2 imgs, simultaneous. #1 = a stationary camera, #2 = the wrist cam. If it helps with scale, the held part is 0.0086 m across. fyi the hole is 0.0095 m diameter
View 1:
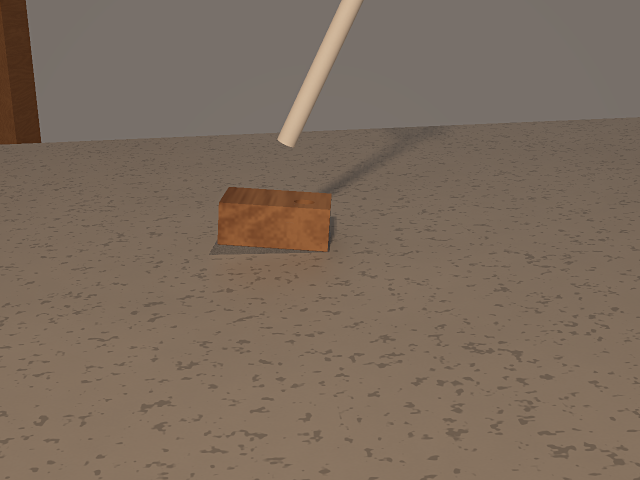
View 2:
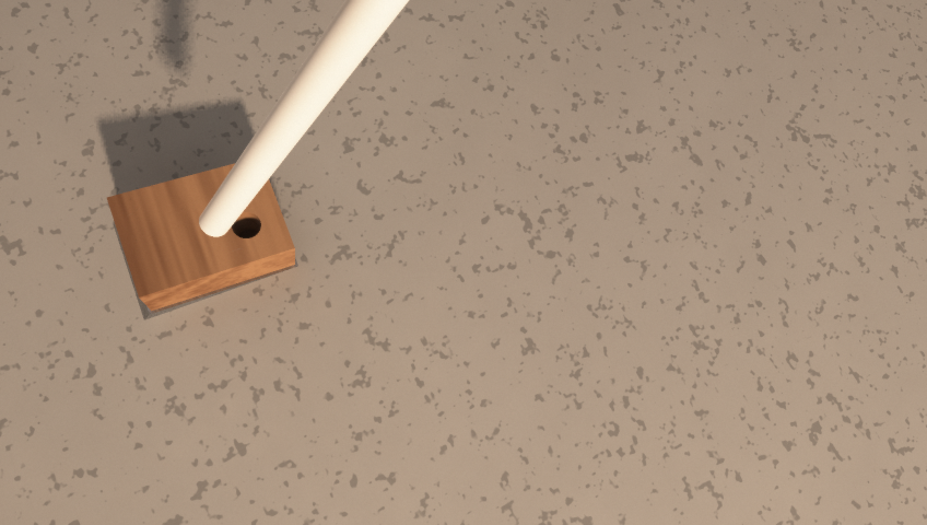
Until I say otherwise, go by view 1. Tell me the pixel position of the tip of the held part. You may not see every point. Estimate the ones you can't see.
[285, 142]
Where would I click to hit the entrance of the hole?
[304, 201]
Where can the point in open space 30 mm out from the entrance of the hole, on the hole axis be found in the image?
[308, 137]
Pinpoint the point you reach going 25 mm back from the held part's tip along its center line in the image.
[309, 92]
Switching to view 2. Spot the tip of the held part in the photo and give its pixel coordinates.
[214, 223]
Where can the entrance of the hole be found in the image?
[246, 225]
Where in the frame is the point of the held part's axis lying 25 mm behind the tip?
[241, 185]
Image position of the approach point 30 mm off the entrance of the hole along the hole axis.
[239, 190]
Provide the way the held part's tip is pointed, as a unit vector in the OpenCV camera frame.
[-0.56, 0.34, 0.75]
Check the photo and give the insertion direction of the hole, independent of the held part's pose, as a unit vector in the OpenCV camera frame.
[-0.23, 0.28, 0.93]
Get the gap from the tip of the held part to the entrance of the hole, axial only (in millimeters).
28.0
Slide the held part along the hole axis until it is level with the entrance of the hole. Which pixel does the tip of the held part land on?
[224, 252]
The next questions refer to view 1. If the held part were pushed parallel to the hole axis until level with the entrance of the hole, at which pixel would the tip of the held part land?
[282, 203]
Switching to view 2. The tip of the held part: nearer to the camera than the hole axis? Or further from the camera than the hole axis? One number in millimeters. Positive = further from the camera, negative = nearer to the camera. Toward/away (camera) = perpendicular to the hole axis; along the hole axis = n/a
-7.4
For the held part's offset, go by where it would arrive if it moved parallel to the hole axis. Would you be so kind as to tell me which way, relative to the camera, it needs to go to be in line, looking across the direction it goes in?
Away from the camera
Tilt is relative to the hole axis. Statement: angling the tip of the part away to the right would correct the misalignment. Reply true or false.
true
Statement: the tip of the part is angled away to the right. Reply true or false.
false
